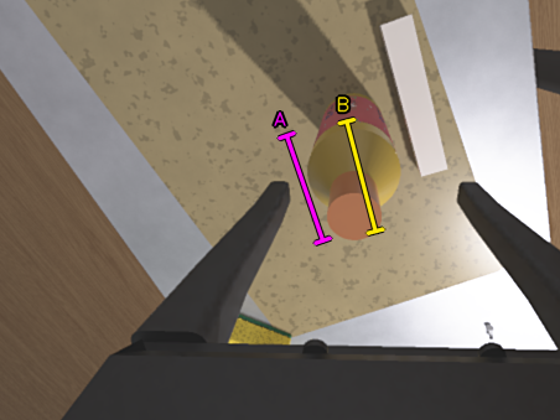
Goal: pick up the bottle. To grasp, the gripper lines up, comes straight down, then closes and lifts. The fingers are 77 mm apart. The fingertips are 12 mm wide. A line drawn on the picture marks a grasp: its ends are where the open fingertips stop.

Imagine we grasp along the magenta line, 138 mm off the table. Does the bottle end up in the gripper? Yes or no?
No
